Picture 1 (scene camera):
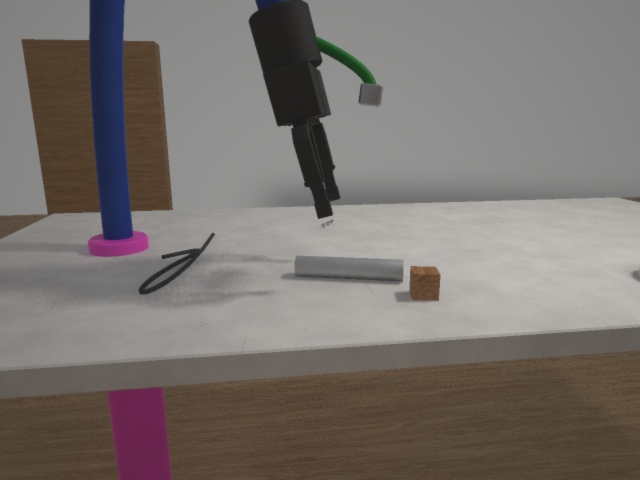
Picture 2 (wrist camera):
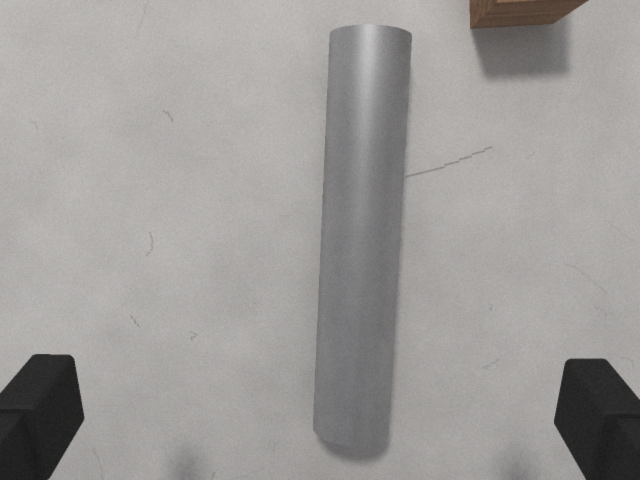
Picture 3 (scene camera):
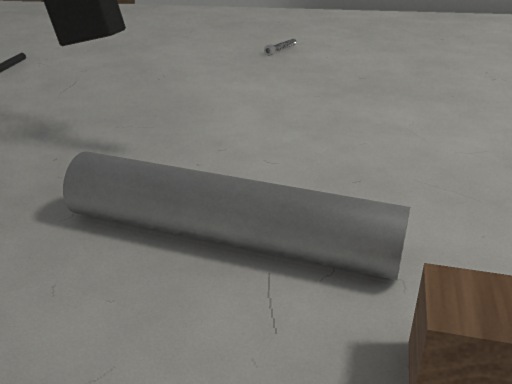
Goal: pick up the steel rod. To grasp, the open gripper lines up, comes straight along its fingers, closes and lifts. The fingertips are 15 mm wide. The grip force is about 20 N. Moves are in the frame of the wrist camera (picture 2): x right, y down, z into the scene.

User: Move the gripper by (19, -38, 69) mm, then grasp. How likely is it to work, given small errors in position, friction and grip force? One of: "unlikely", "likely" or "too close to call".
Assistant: too close to call

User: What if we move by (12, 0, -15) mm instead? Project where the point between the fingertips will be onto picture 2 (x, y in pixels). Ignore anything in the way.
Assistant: (380, 409)

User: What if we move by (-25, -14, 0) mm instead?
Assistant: (206, 326)

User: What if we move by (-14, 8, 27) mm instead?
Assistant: (268, 394)

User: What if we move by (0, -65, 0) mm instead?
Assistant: (319, 98)

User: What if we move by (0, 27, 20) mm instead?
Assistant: (319, 474)

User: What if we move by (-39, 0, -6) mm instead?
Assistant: (137, 397)
